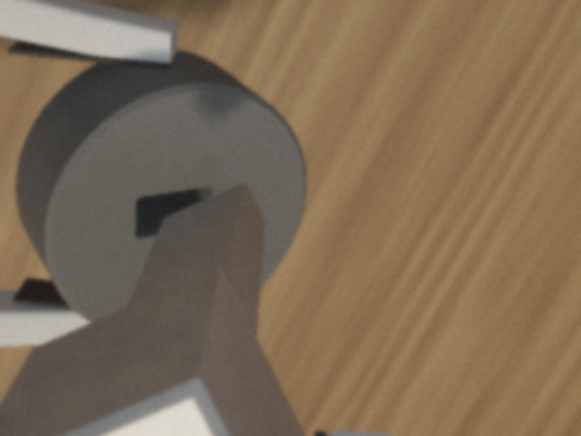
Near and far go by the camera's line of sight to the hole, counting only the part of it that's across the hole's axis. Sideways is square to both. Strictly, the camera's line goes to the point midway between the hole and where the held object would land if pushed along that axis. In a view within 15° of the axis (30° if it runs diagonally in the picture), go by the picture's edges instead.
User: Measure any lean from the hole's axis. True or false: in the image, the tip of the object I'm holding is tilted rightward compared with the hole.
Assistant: True
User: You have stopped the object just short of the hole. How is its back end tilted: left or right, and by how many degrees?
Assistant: Left, 16°
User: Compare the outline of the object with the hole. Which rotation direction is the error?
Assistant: Counterclockwise
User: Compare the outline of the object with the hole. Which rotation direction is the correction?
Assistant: Clockwise
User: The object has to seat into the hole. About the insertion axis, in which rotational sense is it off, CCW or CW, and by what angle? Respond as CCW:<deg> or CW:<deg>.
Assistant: CCW:27
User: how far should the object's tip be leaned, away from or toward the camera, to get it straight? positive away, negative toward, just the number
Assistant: -27°
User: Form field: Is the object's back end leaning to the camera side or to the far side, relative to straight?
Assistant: The back end leans 27° to the camera side.
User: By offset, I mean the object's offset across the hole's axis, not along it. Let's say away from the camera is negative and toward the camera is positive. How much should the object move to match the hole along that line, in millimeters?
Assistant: -12 mm
